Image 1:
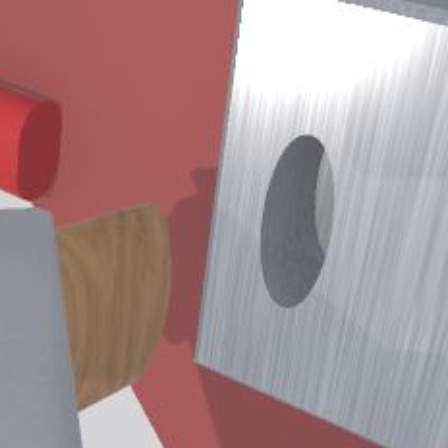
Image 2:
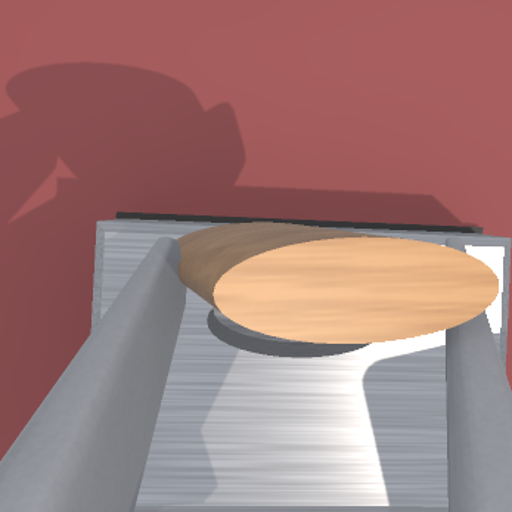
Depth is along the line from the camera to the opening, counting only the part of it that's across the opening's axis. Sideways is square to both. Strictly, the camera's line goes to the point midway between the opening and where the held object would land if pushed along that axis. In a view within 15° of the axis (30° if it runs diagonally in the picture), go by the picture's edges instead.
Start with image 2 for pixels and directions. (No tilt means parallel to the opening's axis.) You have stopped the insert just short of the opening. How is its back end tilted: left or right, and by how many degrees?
Right, 11°
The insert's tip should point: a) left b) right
b
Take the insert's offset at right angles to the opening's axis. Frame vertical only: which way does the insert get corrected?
Toward the bottom
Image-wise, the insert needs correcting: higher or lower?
Lower
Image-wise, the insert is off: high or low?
High
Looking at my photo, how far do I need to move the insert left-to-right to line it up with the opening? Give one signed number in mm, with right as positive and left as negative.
+6.6 mm
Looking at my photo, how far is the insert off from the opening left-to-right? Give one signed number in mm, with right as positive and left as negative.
-6.6 mm
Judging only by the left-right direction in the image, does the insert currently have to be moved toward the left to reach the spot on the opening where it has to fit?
No
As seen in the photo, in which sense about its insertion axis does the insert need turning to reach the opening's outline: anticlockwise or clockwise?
clockwise
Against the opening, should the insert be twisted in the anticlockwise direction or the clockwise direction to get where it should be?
clockwise
